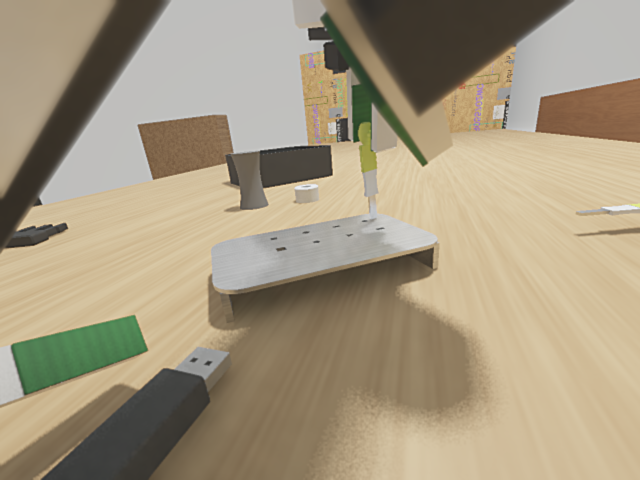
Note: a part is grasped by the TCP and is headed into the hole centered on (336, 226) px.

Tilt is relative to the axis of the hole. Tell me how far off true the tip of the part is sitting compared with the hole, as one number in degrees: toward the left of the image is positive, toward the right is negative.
-4°

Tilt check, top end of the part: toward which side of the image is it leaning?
Left

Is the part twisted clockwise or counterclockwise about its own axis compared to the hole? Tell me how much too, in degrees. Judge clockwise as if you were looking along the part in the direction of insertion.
Hard to tell from this view: somewhere between 30 degrees clockwise and 37 degrees counterclockwise. A closer look or another angle would help.

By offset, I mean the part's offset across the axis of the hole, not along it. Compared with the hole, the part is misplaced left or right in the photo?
Right

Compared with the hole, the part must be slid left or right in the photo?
Left

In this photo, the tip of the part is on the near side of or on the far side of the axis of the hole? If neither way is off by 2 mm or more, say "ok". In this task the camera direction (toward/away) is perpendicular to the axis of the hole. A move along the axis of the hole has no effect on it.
Far side

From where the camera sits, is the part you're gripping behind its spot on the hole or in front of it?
Behind

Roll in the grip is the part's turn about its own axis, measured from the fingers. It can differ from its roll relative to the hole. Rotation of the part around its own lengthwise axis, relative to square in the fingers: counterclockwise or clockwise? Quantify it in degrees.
Unclear from this view: somewhere between 16 degrees clockwise and 51 degrees counterclockwise. A closer look or another angle would help.

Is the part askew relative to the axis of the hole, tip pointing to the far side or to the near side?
Far side

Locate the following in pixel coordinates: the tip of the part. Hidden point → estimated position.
(373, 217)

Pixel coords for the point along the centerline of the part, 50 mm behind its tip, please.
(365, 129)

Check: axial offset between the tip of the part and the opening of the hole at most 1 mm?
Yes

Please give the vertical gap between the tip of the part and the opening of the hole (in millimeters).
0.5 mm

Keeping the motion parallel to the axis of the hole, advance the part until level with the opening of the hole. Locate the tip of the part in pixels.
(373, 218)
